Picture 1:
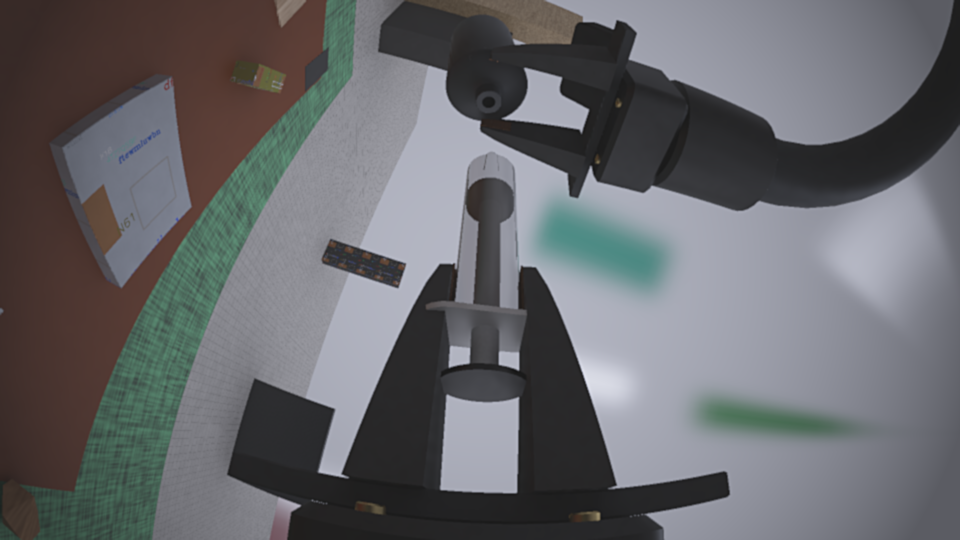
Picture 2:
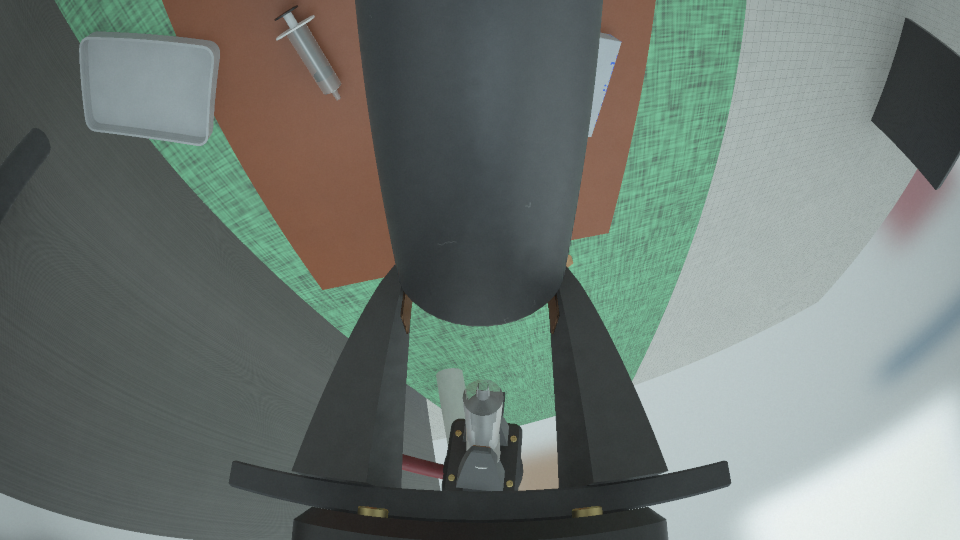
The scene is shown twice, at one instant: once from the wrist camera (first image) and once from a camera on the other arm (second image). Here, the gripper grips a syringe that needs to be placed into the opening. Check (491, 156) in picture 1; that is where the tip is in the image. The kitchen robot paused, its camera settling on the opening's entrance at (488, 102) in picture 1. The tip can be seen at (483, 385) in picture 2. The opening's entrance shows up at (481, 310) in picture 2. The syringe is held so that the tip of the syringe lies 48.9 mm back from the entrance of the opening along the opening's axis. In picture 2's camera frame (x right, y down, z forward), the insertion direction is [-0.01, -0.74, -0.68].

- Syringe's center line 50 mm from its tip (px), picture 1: (488, 250)
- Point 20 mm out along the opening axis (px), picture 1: (490, 120)
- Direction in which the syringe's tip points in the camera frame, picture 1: [0.04, -0.78, 0.63]
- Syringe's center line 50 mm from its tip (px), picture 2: (482, 425)
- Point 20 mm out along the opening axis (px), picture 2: (481, 347)
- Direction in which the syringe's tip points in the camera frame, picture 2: [-0.01, -0.69, -0.73]
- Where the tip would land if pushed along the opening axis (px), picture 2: (482, 307)
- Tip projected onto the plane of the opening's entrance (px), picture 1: (486, 103)
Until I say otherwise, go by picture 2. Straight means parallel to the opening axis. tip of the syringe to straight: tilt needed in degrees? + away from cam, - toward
+4°
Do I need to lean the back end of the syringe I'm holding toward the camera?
Yes.
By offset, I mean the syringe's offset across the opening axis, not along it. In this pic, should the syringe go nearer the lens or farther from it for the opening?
Nearer
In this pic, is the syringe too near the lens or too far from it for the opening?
Too far
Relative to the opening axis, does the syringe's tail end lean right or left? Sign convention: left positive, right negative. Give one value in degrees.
0
